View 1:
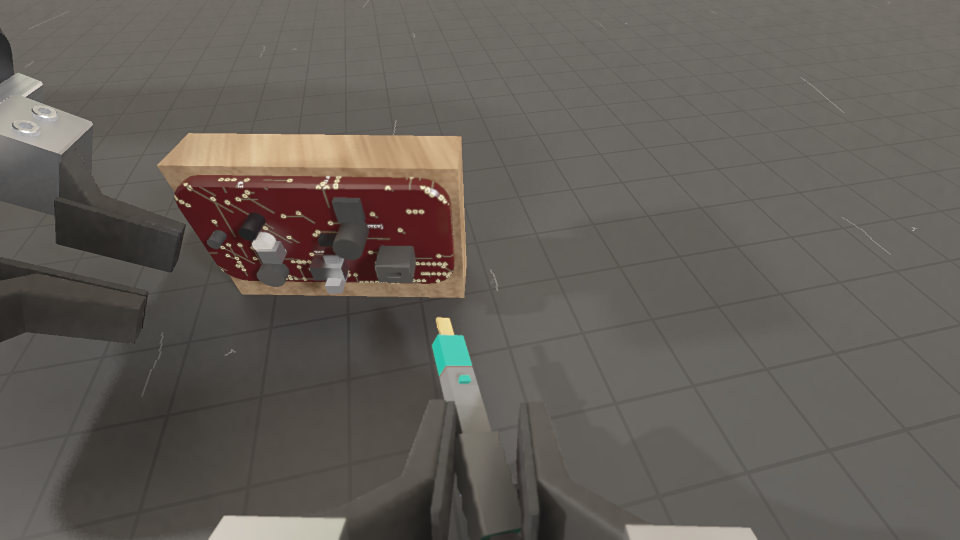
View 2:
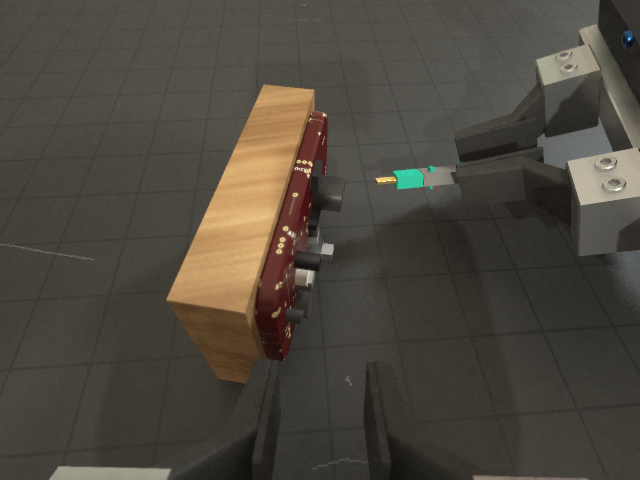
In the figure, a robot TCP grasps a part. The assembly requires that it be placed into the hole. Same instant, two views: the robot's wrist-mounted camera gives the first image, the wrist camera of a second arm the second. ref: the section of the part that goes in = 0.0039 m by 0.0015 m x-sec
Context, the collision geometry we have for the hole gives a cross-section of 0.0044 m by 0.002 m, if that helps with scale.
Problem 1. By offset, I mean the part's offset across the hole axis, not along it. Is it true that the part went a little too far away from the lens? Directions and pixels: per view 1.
Yes

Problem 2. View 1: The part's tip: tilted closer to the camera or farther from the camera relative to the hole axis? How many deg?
Farther, 4 degrees

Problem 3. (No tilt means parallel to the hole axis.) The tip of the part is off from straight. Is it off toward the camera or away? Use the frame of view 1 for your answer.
away

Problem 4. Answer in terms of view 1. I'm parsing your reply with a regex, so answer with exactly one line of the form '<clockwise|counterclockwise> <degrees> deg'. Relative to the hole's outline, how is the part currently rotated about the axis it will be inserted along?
clockwise 25 deg

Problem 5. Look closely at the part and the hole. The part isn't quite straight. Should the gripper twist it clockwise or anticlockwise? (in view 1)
anticlockwise

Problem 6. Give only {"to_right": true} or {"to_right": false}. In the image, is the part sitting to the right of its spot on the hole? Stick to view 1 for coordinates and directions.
{"to_right": true}

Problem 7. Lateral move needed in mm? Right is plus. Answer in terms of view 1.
-15 mm
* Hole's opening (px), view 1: (393, 275)
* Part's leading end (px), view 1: (442, 319)
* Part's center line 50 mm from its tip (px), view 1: (497, 527)
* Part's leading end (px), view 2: (376, 181)
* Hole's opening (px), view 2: (342, 195)
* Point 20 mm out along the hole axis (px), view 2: (404, 203)
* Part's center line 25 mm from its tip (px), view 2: (443, 175)
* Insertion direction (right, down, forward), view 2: [-0.99, -0.14, 0.09]
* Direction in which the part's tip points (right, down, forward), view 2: [-0.99, 0.10, -0.07]
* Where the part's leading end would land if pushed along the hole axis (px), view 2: (347, 178)
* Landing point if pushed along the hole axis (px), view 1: (445, 289)

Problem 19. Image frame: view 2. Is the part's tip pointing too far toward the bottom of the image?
Yes

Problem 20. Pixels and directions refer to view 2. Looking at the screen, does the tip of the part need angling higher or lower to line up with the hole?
Higher
